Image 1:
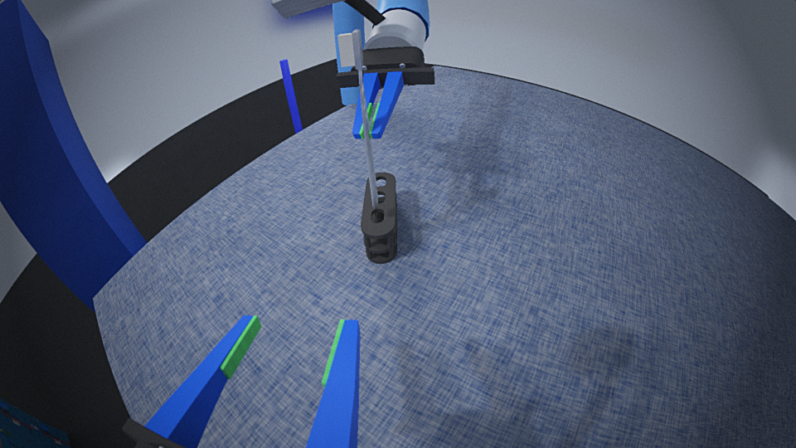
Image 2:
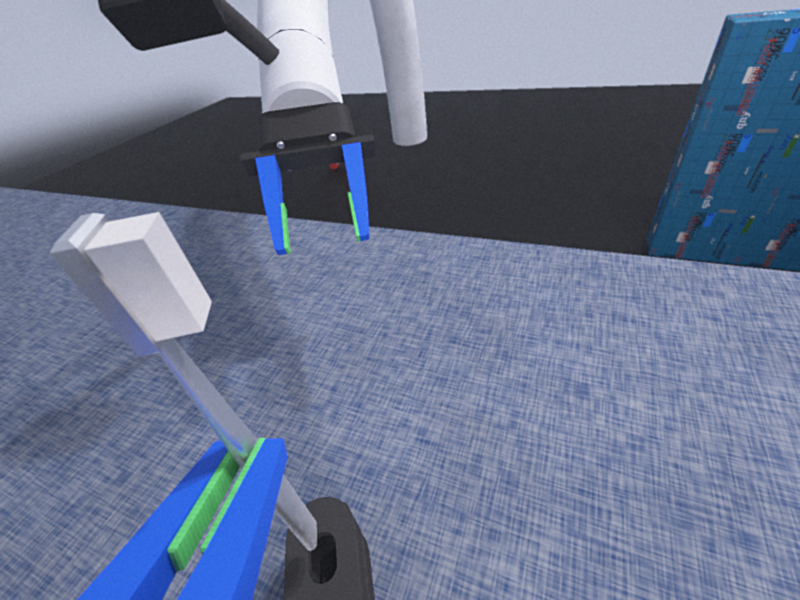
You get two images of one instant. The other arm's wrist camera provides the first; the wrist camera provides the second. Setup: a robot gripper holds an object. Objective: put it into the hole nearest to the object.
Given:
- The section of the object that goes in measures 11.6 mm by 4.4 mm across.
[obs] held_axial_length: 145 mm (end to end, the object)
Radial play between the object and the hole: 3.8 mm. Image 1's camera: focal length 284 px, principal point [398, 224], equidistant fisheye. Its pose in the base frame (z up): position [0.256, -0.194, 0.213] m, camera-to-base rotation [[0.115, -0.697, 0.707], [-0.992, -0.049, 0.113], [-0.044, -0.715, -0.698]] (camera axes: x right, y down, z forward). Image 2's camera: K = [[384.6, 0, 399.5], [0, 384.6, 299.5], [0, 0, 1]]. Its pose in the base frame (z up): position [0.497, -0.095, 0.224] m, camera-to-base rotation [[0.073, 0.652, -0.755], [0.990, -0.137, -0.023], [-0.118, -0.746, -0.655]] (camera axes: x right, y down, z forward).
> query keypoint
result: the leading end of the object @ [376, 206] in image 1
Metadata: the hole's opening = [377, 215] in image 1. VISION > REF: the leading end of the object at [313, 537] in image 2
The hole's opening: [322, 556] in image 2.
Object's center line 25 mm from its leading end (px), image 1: [373, 183]
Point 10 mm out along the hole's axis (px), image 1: [376, 207]
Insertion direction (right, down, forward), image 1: [0.04, 0.71, 0.70]
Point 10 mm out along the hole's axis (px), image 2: [316, 549]
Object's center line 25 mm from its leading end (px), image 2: [295, 514]
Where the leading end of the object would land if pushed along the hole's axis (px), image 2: [322, 548]
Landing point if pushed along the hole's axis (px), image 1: [377, 218]
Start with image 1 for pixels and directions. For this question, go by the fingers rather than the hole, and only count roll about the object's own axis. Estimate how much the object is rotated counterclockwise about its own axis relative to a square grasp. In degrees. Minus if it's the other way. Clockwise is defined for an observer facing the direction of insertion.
11
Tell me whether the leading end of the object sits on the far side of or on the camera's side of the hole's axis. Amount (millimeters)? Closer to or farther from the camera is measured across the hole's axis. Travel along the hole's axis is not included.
3.2 mm to the camera's side
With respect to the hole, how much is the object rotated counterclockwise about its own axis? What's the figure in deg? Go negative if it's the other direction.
0
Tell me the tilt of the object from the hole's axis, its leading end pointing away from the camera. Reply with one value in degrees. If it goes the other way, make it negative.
0
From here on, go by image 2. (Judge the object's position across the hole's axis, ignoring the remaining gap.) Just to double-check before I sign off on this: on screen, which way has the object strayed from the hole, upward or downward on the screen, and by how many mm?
Upward, 3.2 mm
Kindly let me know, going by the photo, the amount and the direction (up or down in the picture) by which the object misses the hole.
Up, 3.2 mm
